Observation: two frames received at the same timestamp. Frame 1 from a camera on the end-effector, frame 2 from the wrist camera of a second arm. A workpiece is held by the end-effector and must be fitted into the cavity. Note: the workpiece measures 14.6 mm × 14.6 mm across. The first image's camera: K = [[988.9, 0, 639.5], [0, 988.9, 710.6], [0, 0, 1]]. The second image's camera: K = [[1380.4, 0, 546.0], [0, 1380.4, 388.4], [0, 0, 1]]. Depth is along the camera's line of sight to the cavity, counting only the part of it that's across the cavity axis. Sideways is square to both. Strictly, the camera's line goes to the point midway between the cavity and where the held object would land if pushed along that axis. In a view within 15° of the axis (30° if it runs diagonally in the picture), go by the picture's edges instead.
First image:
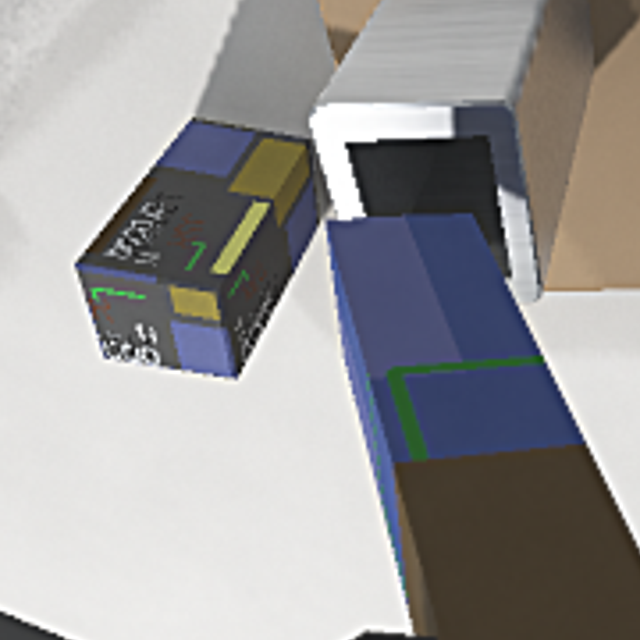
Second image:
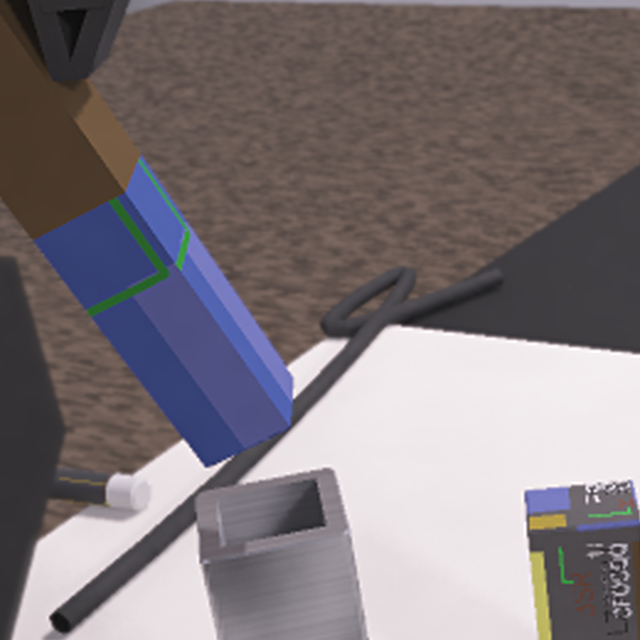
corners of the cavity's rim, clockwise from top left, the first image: (342, 140), (488, 135), (512, 279), (382, 282)
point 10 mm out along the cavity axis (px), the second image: (259, 456)
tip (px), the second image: (253, 425)
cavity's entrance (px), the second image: (270, 511)
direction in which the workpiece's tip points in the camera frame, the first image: [-0.31, -0.72, 0.61]
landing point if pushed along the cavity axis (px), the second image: (270, 510)
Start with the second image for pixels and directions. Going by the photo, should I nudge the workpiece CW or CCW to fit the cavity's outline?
Nudge it 9° CCW.
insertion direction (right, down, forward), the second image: [0.08, 0.90, 0.43]
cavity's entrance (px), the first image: (432, 213)
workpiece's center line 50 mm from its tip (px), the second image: (56, 152)
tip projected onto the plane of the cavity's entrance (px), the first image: (432, 215)
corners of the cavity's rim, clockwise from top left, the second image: (216, 497), (316, 478), (326, 526), (220, 547)
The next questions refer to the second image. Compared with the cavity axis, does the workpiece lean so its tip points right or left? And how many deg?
right, 22 deg
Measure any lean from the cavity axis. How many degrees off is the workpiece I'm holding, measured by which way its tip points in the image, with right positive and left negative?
22°
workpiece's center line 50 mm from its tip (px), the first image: (515, 591)
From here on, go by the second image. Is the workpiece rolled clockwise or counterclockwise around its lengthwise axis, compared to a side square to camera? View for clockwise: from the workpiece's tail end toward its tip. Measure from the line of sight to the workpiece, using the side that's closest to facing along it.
clockwise
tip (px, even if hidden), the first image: (404, 284)
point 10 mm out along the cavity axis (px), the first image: (414, 257)
